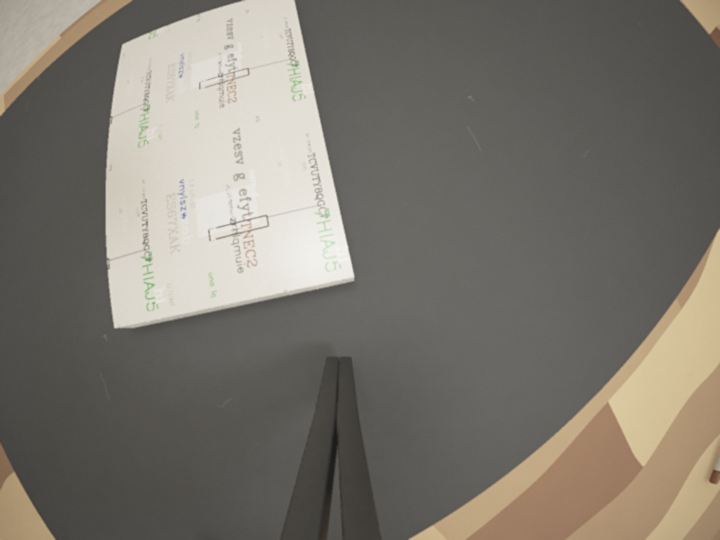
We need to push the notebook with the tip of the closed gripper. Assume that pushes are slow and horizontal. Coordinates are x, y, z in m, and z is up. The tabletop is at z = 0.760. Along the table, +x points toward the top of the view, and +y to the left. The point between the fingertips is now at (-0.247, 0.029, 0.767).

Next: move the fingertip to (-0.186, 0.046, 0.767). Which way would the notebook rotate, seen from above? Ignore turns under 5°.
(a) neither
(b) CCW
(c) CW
b

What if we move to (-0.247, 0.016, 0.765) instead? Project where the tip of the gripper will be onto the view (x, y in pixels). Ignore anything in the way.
(376, 374)
